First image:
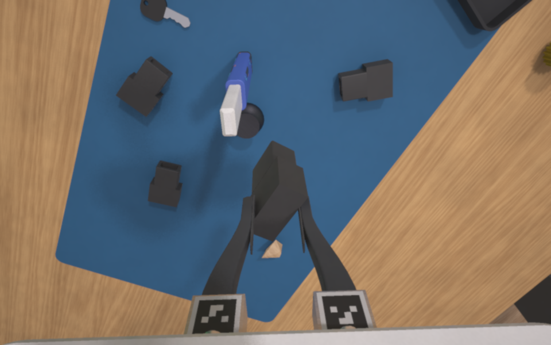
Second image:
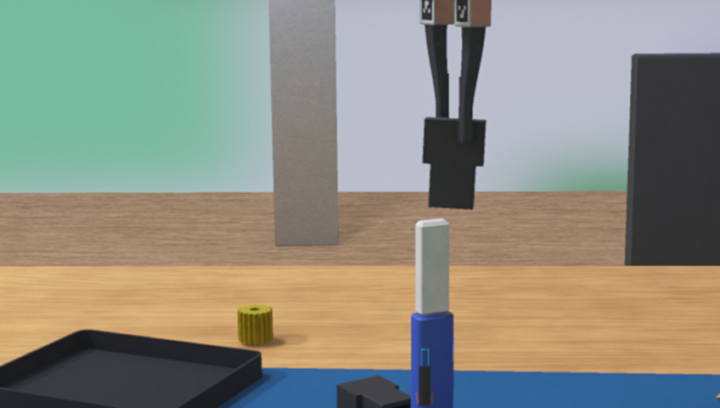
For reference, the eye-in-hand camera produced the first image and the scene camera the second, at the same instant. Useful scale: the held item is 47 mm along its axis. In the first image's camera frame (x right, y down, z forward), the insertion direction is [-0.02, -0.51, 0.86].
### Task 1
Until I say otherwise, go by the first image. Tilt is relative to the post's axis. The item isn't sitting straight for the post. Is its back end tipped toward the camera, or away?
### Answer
Away
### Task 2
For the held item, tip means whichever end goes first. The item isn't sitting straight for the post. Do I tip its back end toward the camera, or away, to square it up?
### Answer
Toward
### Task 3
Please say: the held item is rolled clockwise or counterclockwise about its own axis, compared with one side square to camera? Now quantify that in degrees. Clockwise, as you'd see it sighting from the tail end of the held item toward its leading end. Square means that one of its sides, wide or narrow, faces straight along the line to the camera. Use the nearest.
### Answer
Clockwise, 32°
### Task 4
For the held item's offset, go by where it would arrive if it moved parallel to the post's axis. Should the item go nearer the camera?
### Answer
Yes
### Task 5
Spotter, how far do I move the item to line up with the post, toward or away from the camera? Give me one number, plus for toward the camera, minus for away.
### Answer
+19.6 mm
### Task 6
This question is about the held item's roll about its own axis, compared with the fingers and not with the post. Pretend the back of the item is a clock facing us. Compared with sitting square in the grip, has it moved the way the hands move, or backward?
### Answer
It has moved the way the hands move, 32°.
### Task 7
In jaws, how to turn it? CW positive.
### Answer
-32°
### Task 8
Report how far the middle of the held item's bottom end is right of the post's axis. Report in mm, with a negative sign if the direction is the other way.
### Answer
27.6
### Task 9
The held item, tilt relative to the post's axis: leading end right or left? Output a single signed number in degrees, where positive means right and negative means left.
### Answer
-1
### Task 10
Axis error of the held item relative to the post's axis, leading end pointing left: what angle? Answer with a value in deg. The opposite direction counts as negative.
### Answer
1
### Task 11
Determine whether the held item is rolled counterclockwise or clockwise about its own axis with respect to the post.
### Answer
Clockwise
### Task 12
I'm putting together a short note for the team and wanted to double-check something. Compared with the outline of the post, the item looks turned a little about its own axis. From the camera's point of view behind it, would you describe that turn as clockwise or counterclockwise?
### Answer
Clockwise
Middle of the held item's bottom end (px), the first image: (273, 161)
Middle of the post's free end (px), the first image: (228, 123)
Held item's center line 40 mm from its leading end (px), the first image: (275, 205)
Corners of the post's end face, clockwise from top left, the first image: (222, 112), (231, 112), (233, 134), (225, 135)
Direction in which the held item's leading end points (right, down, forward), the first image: [-0.03, -0.56, 0.83]
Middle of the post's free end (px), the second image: (432, 220)
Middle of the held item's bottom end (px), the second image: (451, 206)
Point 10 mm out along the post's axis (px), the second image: (432, 201)
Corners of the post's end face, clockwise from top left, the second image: (418, 220), (441, 218), (445, 220), (422, 222)
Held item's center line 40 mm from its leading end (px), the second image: (455, 132)
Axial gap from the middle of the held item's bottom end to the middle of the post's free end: 1.0 mm
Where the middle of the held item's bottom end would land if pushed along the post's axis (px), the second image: (451, 208)
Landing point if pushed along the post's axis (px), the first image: (273, 160)
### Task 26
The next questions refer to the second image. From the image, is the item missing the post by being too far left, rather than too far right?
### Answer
No
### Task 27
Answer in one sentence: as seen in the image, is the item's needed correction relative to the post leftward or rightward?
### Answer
Its needed correction is leftward.
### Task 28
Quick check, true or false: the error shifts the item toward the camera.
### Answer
False
